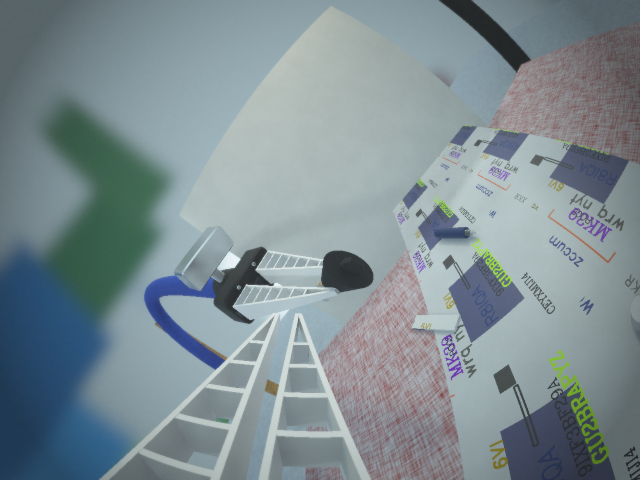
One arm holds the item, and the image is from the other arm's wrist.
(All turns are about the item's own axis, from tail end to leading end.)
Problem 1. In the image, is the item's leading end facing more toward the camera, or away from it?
Toward

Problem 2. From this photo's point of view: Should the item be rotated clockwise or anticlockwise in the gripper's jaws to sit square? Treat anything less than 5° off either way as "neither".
Clockwise
